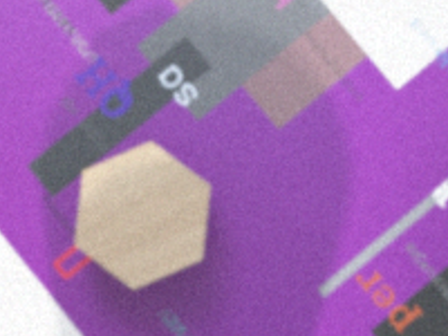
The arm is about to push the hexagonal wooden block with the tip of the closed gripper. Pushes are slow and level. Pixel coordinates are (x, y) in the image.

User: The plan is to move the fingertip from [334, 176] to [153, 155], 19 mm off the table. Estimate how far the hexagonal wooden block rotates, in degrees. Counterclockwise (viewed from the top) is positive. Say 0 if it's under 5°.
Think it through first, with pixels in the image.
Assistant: In the image, it goes mostly left.
The center of mass is at [144, 214].
The push's line passes above the center of mass.
Pushing left, above the center of mass, turns it counterclockwise.
Answer: 35
